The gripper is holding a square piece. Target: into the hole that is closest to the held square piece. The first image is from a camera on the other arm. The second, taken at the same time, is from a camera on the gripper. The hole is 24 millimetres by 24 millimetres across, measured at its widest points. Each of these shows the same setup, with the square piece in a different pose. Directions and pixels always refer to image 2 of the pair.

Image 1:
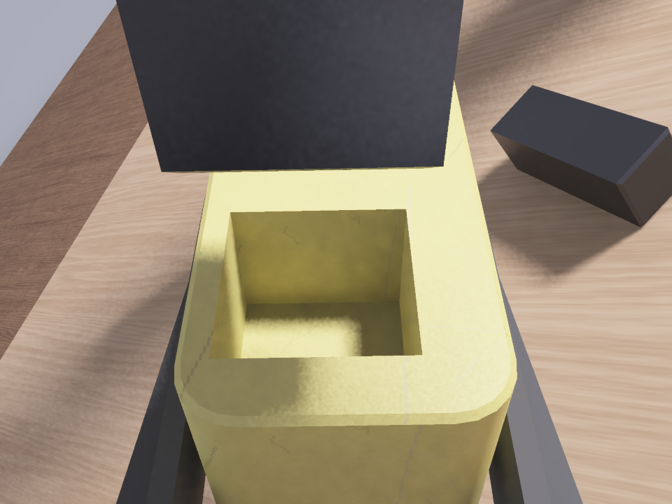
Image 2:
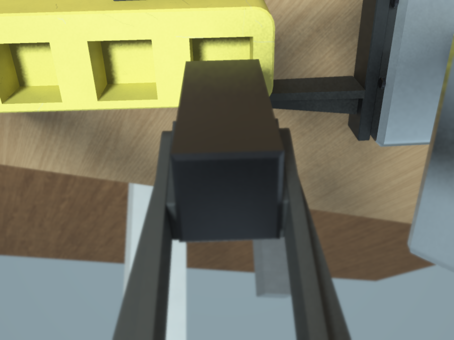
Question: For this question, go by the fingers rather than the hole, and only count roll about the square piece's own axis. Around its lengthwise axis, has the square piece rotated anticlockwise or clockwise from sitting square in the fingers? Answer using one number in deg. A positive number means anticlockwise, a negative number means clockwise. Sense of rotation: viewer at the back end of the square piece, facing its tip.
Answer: 0

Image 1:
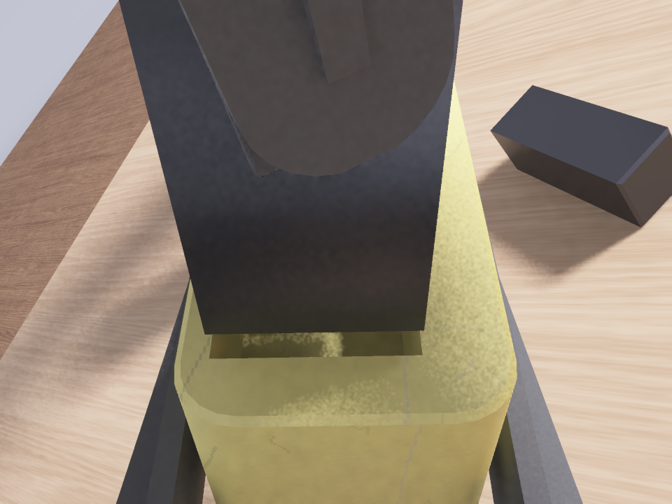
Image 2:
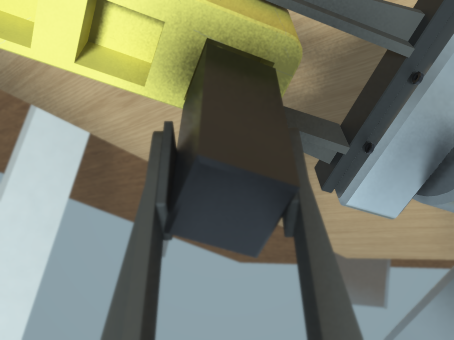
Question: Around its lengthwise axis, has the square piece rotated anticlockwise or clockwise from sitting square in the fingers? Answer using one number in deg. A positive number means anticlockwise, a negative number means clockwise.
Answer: -23

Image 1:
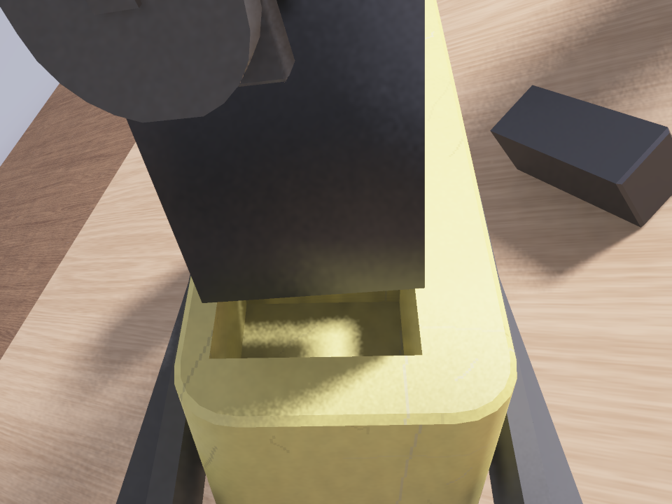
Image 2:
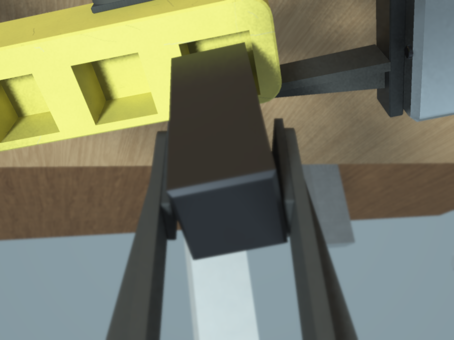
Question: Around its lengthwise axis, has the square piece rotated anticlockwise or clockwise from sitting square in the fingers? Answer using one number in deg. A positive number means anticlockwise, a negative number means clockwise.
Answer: +10
